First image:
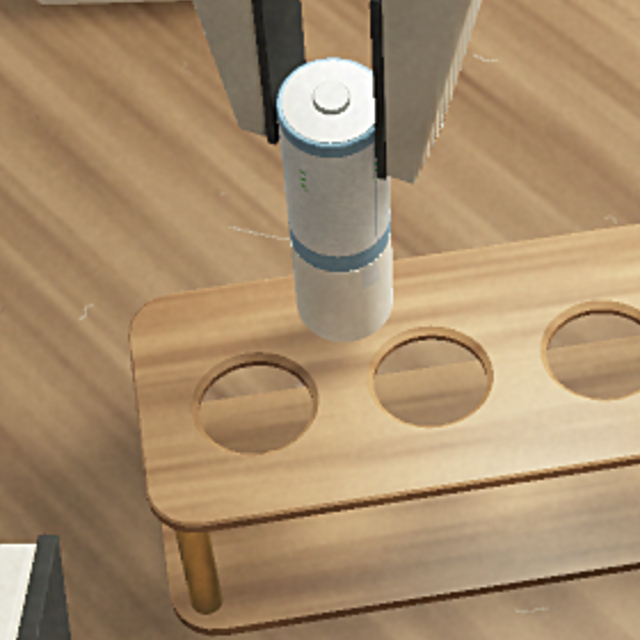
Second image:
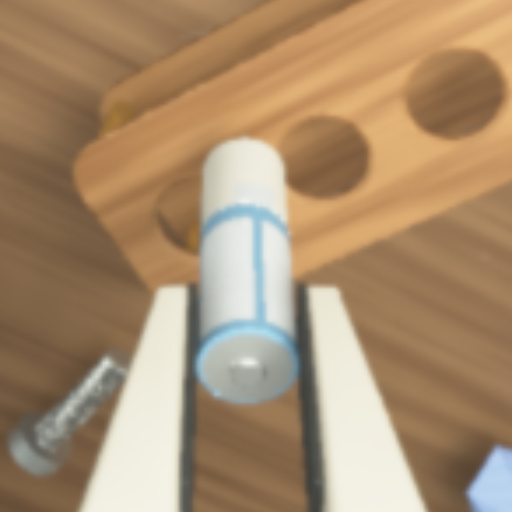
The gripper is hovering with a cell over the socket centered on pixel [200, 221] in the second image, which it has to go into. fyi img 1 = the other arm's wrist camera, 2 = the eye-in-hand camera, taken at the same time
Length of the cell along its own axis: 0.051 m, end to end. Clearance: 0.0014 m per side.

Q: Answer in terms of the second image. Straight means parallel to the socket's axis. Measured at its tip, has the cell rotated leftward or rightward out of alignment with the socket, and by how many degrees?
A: Leftward, 5°
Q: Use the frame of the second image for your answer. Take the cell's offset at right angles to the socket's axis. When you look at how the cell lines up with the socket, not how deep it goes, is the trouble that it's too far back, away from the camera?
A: No
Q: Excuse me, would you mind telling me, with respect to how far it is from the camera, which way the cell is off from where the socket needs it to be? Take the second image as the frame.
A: Too near the camera
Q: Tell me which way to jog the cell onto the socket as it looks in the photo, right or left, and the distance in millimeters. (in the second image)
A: Left, 6.3 millimeters
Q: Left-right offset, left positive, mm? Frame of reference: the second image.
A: -6.3 mm
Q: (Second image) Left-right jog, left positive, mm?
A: 6.3 mm
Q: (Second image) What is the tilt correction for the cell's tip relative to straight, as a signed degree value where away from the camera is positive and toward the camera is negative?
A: +6°
